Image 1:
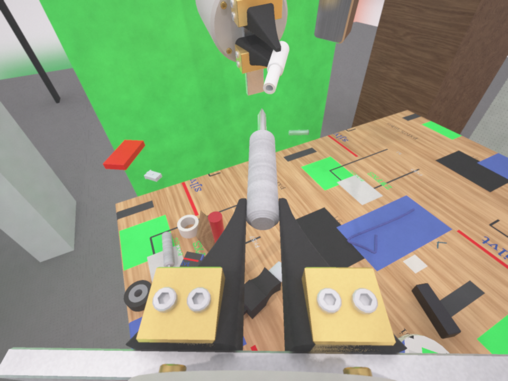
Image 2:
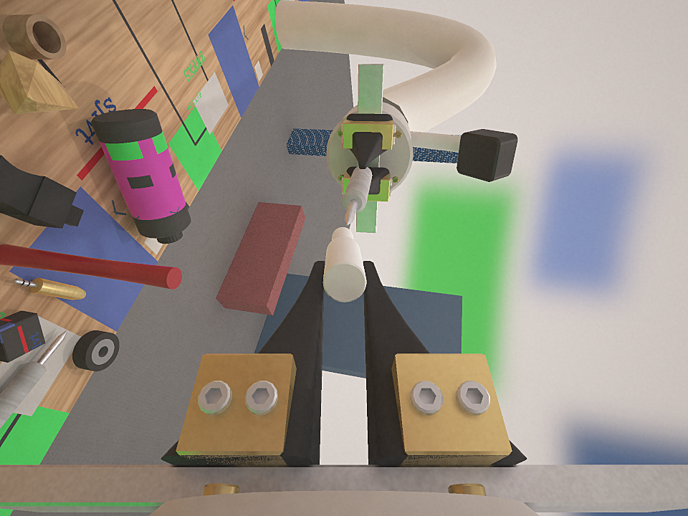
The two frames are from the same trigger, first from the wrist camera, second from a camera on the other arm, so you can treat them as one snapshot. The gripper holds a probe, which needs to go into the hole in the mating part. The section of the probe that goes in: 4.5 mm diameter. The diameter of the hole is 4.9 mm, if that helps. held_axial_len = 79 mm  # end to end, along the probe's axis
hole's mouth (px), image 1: [269, 88]
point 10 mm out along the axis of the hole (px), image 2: [342, 231]
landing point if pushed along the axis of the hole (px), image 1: [269, 85]
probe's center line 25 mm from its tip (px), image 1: [262, 135]
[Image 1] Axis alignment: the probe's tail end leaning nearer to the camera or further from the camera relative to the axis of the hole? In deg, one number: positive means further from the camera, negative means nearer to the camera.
-12
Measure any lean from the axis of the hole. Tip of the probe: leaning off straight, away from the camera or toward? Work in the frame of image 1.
Away
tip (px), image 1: [261, 109]
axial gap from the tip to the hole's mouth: 22.8 mm
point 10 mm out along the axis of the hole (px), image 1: [266, 98]
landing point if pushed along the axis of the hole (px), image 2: [348, 237]
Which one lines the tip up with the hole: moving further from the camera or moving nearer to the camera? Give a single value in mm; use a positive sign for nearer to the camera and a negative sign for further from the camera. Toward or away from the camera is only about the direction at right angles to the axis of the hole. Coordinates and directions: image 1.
-2.4
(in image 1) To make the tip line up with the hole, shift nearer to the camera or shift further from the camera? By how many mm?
2.4 mm further
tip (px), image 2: [347, 224]
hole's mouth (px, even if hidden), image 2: [342, 237]
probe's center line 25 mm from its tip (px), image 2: [353, 204]
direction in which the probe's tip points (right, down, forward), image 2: [-0.13, 0.50, -0.86]
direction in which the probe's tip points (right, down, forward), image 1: [0.02, -0.75, 0.66]
